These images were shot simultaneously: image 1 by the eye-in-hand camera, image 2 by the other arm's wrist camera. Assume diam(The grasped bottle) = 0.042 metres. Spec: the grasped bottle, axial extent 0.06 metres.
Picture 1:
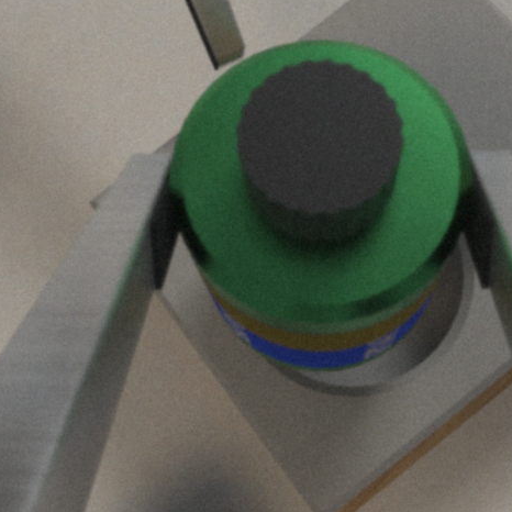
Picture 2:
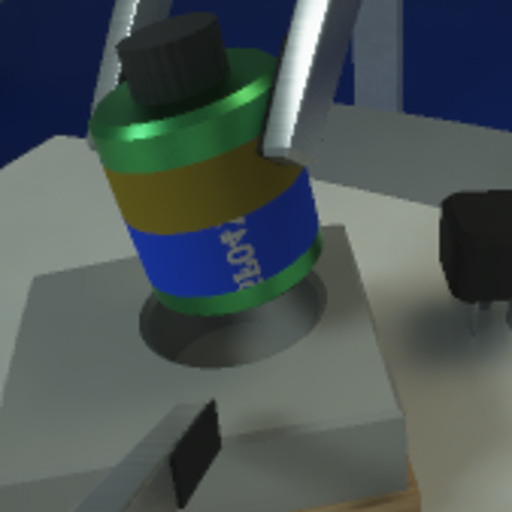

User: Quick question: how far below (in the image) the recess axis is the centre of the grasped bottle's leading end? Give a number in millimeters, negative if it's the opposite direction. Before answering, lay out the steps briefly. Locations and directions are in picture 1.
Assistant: Lower end at (320, 259), recess at (351, 272)
Gap along the axis ≈ 13.5 mm
Pushed straight in, it lands at (327, 271)
Its miss has a component of 1.3 px toward the top of the picture
Scale that way ≈ 4.97 px/mm
Offset = 1.3 / 4.97 = 0.3 mm
=> -0.3
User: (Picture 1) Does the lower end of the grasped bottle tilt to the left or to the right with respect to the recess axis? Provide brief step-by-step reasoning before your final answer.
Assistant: Lower end at (320, 259)
50 mm back along its center line: (320, 162)
If it were straight, that would be at (282, 192)
The difference has a component of 37.1 px to the right
At about 7.41 px/mm, that's 37.1 / 7.41 = 5.0 mm
Its back end leans asin(5.0 / 50) = 6° that way, so its lower end points to the left
=> left
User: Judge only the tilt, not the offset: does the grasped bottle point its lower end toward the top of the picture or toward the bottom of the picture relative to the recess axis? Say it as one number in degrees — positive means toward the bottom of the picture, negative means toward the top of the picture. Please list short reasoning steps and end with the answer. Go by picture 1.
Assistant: Lower end at (320, 259)
50 mm back along its center line: (320, 162)
If it were straight, that would be at (282, 192)
The difference has a component of 30.0 px toward the top of the picture
At about 7.19 px/mm, that's 30.0 / 7.19 = 4.2 mm
Its back end leans asin(4.2 / 50) = 5° that way, so its lower end points toward the bottom of the picture
=> 5
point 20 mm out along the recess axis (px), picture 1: (343, 253)
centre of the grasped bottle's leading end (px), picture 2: (238, 264)
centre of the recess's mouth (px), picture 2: (231, 304)
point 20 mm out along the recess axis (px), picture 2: (219, 237)
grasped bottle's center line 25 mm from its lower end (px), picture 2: (209, 175)
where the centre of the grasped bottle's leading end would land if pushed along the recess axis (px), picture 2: (246, 309)
